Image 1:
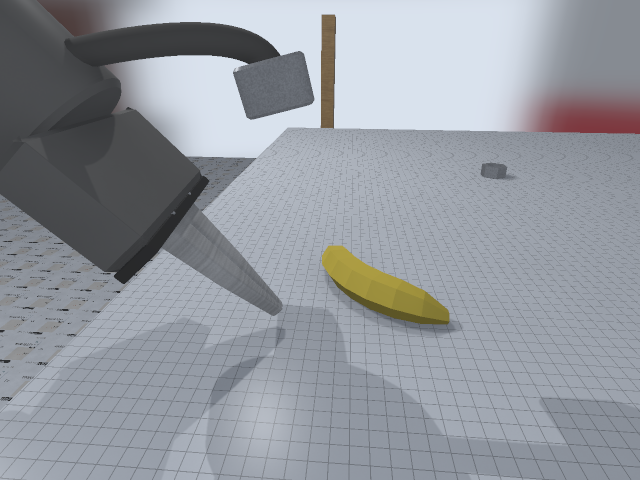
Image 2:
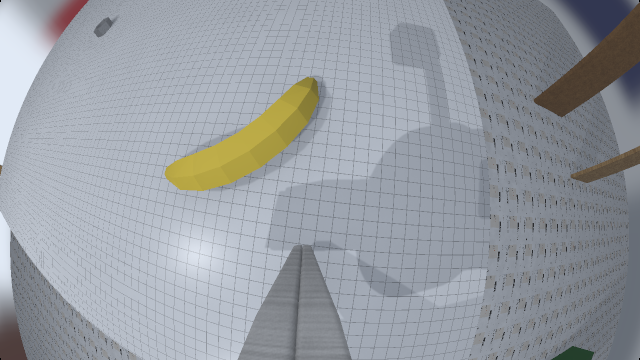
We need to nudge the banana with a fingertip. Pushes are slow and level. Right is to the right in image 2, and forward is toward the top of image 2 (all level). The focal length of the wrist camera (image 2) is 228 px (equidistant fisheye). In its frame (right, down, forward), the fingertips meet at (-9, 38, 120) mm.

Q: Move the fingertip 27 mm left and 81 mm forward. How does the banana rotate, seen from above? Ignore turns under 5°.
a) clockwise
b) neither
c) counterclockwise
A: c
